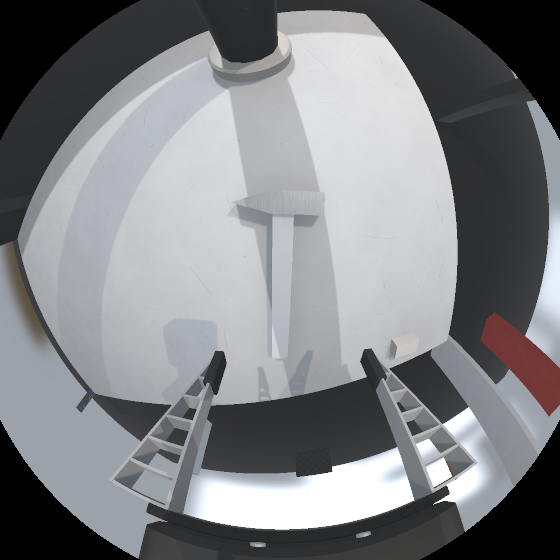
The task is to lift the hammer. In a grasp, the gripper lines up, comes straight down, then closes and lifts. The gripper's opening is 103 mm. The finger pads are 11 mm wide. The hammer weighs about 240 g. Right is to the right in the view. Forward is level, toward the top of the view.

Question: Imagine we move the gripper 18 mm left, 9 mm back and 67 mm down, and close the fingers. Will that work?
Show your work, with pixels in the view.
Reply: Open fingertips: [225, 319] and [322, 320]
Their height above the table: 20 mm
Way in: clear.
Between the pads: nothing. They close 4 mm short of it.
Answer: No.
